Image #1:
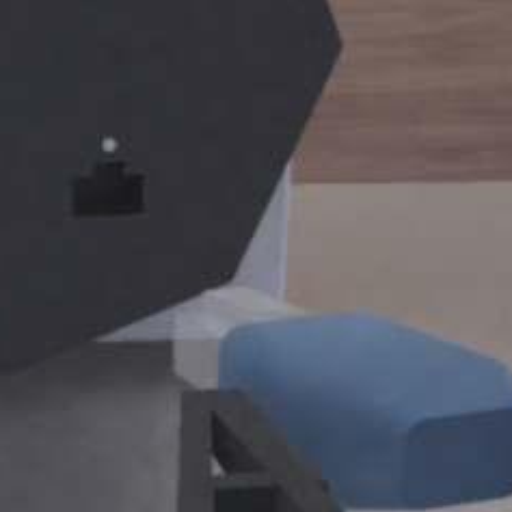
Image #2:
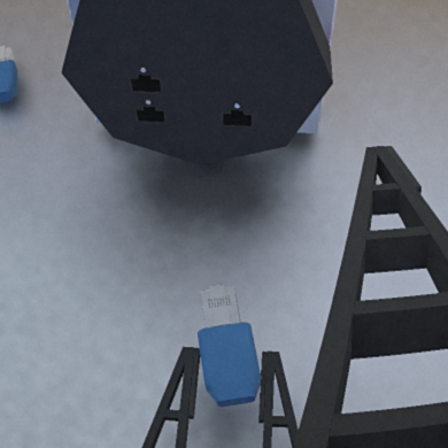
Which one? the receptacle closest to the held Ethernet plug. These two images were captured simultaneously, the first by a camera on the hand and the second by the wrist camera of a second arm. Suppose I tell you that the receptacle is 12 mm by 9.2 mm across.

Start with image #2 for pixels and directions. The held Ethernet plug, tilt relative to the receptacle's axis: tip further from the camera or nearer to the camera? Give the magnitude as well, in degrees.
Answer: 1 degree further
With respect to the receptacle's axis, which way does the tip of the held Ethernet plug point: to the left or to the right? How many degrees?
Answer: 13 degrees left
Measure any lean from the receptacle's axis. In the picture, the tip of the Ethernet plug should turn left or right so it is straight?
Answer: right
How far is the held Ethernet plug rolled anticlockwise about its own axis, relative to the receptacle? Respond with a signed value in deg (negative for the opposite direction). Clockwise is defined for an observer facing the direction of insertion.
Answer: 2
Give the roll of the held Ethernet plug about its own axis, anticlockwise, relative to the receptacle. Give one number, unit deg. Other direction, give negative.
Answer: 2
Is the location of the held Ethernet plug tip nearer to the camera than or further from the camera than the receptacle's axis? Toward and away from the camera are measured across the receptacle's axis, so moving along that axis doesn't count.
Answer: further
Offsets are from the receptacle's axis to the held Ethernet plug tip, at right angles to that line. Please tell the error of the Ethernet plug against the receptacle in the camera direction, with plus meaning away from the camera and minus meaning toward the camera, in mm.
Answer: +3.5 mm
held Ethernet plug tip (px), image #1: [222, 337]
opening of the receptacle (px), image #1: [107, 195]
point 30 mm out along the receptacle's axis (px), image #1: [145, 227]
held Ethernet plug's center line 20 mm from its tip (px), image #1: [326, 389]
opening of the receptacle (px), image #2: [237, 119]
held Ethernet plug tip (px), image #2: [217, 292]
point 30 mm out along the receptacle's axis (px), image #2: [232, 176]
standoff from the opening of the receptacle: 77.9 mm
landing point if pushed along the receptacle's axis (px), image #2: [233, 125]
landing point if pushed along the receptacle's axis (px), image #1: [97, 215]
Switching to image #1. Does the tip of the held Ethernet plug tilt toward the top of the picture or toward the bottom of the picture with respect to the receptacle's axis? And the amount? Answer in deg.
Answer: 1 degree down
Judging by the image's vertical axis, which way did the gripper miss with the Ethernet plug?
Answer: Down
